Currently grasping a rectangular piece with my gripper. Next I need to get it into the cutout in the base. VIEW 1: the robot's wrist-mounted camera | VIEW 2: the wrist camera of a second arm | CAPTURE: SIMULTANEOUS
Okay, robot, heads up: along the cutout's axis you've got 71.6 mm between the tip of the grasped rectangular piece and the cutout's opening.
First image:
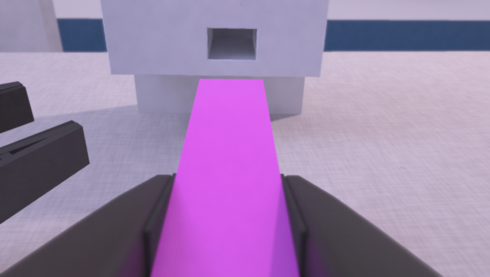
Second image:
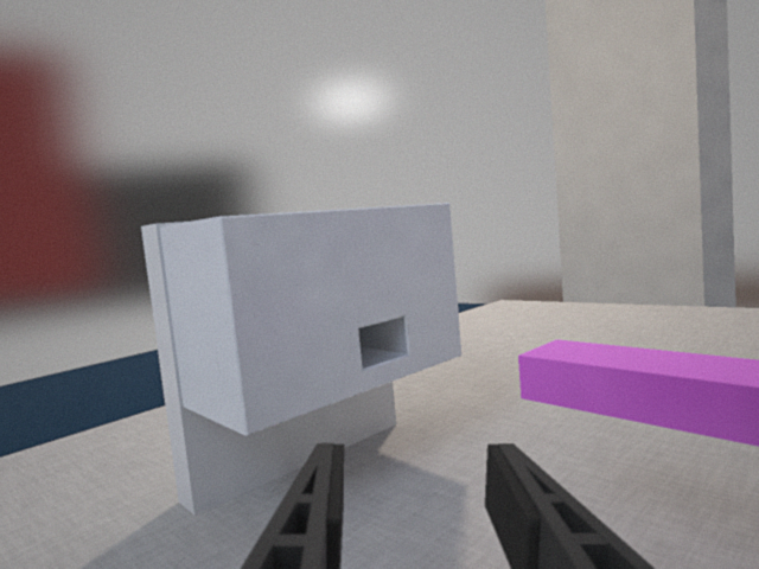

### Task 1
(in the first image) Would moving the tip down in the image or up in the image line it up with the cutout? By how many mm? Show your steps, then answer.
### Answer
Tip at [231, 96], cutout at [232, 44]
Gap along the axis ≈ 71.6 mm
Pushed straight in, it lands at [232, 47]
Its miss has a component of 2.6 px down in the image
Scale that way ≈ 1.84 px/mm
Offset = 2.6 / 1.84 = 1.4 mm
Answer: 1.4 mm up
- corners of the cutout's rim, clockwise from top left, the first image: [207, 28], [257, 29], [256, 60], [207, 59]
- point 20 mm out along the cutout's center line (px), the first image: [231, 54]
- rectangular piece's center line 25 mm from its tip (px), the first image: [230, 125]
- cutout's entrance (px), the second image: [385, 342]
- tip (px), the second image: [539, 367]
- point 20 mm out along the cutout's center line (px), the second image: [420, 347]
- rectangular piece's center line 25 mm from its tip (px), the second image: [618, 379]
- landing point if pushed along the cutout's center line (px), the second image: [386, 345]
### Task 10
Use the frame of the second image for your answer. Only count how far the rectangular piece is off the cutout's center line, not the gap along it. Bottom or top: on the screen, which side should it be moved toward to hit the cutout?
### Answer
top
